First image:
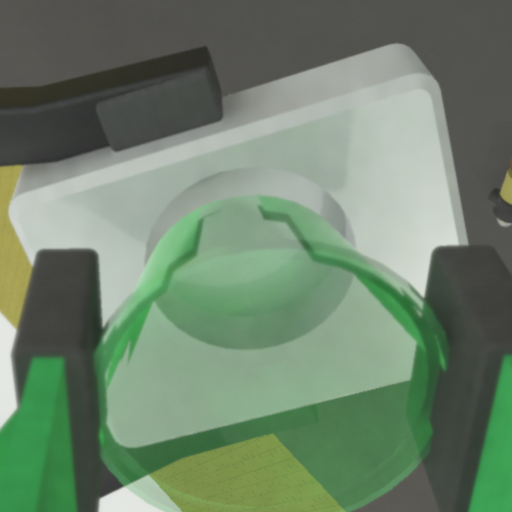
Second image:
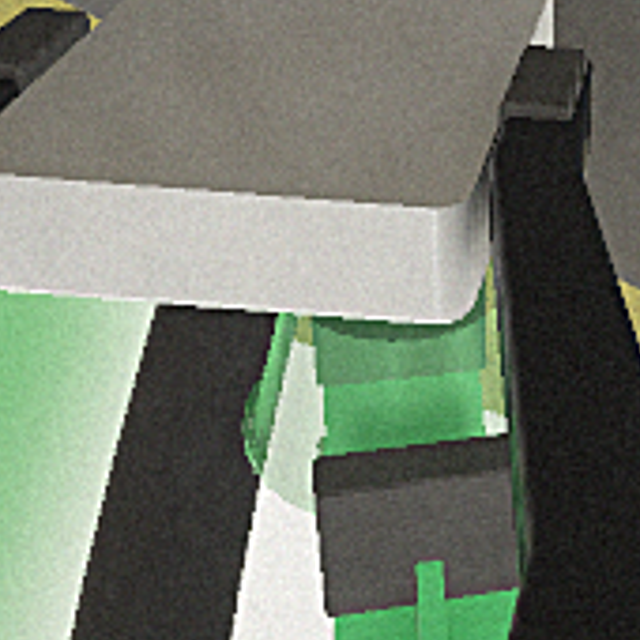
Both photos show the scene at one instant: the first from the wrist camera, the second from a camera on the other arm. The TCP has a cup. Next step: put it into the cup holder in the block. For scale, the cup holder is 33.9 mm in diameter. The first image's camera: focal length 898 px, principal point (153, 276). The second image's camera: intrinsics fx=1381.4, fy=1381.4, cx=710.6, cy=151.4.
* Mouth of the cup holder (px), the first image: (250, 264)
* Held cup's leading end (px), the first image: (248, 287)
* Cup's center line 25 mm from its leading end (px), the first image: (268, 405)
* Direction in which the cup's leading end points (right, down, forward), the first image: [-0.01, -0.55, 0.84]
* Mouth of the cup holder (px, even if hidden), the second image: (349, 169)
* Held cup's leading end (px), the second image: (400, 275)
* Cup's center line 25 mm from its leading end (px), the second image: (401, 417)
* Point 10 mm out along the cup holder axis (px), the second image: (354, 233)
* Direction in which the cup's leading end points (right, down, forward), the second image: [0.10, -0.87, -0.49]
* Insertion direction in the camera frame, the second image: [0.06, -0.88, -0.48]
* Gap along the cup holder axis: 16.2 mm
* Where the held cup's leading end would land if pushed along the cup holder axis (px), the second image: (395, 172)
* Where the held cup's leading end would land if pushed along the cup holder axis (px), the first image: (240, 232)
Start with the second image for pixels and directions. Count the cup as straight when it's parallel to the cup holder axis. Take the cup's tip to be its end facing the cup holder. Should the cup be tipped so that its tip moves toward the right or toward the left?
Its tip should move toward the left.
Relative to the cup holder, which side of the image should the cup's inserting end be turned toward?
Left
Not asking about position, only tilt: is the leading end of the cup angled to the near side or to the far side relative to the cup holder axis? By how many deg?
Near side, 1°
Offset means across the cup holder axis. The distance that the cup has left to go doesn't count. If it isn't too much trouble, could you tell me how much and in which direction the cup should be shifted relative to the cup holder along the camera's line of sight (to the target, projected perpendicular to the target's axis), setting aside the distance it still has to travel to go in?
1.6 mm away from the camera
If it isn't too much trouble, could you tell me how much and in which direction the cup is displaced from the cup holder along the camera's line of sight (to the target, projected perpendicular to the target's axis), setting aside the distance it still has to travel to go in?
1.6 mm toward the camera
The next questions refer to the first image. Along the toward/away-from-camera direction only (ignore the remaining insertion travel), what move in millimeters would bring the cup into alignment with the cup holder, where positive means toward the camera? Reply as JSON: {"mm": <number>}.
{"mm": -5.9}
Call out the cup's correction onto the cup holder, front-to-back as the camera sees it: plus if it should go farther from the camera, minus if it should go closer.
+5.9 mm
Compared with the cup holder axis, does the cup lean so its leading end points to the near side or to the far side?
Near side
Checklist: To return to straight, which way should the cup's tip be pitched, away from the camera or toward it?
The tip should be pitched 2° away from the camera.
